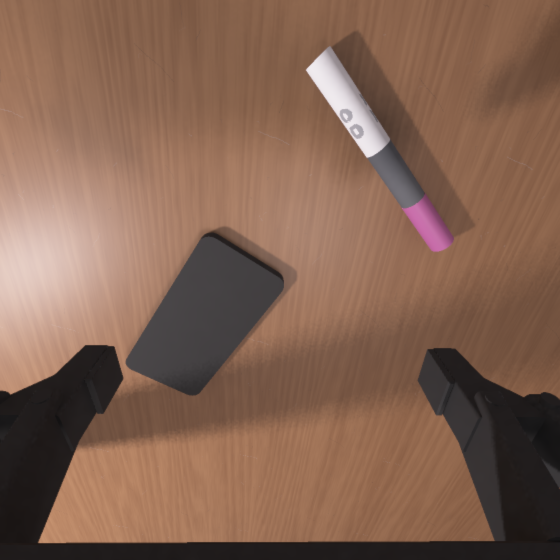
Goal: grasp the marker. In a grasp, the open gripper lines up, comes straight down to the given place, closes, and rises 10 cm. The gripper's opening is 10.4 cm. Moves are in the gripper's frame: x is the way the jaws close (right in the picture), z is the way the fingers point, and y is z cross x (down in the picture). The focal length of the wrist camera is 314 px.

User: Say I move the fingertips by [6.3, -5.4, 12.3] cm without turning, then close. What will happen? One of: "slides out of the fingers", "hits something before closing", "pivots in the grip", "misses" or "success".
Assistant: success
